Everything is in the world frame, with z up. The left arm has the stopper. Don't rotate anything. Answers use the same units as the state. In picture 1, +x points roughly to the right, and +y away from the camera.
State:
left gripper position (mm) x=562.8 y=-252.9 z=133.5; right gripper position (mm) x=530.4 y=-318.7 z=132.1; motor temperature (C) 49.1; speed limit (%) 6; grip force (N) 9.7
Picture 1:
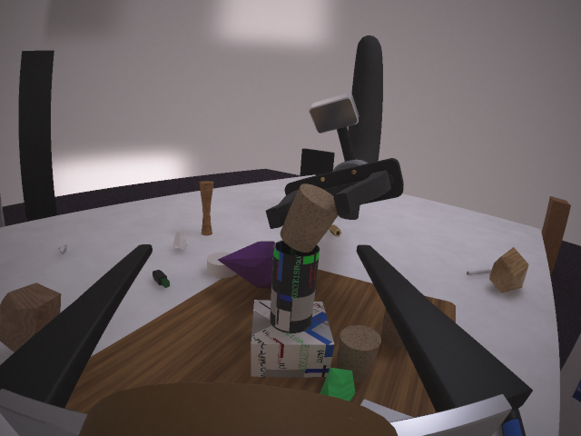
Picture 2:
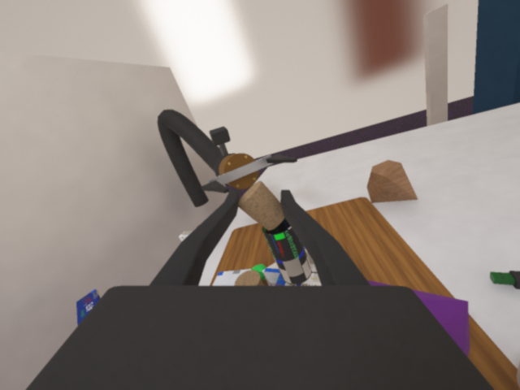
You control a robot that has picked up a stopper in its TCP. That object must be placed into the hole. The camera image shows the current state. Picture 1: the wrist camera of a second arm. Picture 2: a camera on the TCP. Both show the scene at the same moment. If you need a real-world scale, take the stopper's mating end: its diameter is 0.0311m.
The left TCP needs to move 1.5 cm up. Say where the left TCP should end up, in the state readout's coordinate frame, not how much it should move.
x=562.8 y=-252.9 z=148.5
